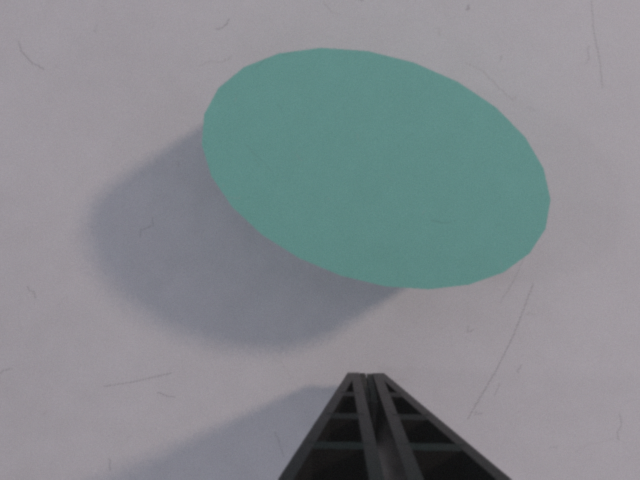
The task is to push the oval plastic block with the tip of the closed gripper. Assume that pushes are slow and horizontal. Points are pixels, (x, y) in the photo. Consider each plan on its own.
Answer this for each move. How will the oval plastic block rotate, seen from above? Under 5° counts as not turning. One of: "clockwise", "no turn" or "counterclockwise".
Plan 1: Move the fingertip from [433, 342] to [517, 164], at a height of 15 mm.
counterclockwise
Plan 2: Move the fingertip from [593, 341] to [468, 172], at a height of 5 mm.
counterclockwise
